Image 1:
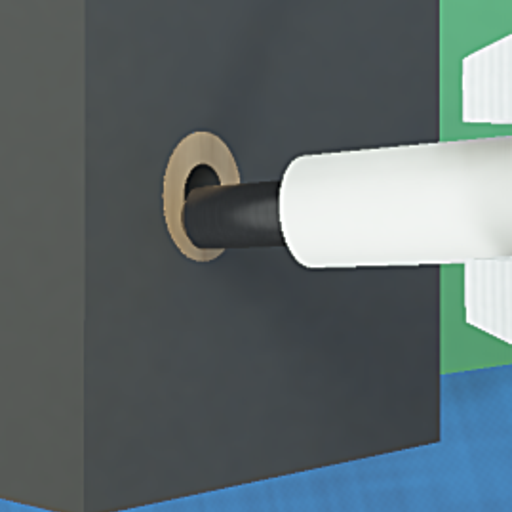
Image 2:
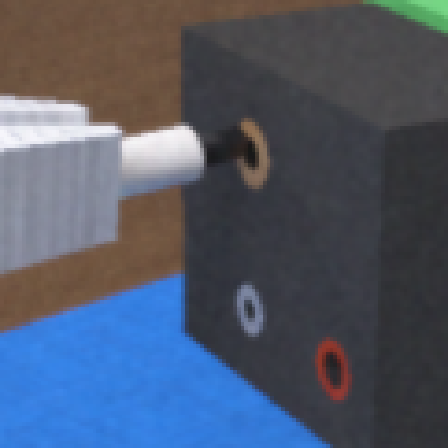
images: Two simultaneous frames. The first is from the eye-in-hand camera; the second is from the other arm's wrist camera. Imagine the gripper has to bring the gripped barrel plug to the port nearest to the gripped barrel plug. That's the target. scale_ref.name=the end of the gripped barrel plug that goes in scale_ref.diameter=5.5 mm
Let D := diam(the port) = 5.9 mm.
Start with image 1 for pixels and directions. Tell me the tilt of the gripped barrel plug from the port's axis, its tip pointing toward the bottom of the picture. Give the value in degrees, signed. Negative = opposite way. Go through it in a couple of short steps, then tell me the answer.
Tip at [193, 218]
20 mm back along its center line: [418, 204]
If it were straight, that would be at [413, 222]
The difference has a component of 17.7 px toward the top of the picture
At about 13.1 px/mm, that's 17.7 / 13.1 = 1.4 mm
Its tail end leans asin(1.4 / 20) = 4° that way, so its tip points toward the bottom of the picture
Answer: 4
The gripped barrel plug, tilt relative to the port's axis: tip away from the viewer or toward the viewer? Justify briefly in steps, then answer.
If it were straight, the gripped barrel plug would be seen about 54° from end-on
It's seen about 57° from end-on
Its tail end leans 57 - 54 = 3° away from the viewer, so its tip points toward the viewer
Answer: Toward
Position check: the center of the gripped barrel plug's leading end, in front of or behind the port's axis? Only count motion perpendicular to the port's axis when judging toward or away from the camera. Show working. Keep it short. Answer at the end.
Image 1: tip at [193, 218], port at [203, 196]
Image 2: tip at [244, 140], port at [251, 154]
Let g be the gap along the axis, d the offset away from image 1's camera, and s the offset downward in image 1
s ≈ 2.0 mm
In image 1 it looks -0.8 mm out along the axis: 0.82 g + 0.58 d - 0.01 s = -0.8
In image 2 it looks -2.4 mm across the axis (down is positive): 0.94 d - 0.35 s = -2.4
Solving: g = 0.3 mm, d = -1.8 mm
Answer: In front
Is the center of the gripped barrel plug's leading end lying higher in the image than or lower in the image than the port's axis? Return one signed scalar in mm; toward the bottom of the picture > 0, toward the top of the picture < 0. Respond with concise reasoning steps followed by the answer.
Tip at [193, 218], port at [203, 196]
Gap along the axis ≈ 0.3 mm
Pushed straight in, it lands at [190, 218]
Its miss has a component of 22.6 px toward the bottom of the picture
Scale that way ≈ 11.31 px/mm
Offset = 22.6 / 11.31 = 2.0 mm
Answer: 2.0
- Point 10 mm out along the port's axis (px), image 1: [304, 196]
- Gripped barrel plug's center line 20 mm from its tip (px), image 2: [142, 164]
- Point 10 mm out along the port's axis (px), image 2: [199, 162]
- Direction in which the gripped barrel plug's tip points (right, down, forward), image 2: [0.83, -0.27, 0.49]
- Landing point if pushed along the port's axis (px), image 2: [245, 140]
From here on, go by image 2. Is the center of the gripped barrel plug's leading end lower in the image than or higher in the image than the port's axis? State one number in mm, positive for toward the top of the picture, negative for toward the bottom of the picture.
2.4
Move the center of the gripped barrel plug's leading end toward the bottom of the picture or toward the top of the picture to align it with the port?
Down
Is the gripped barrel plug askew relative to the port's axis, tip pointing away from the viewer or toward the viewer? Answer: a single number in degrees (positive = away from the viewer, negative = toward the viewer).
3
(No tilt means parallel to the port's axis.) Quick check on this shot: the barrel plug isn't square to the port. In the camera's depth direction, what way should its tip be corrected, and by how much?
Toward the camera, 3°
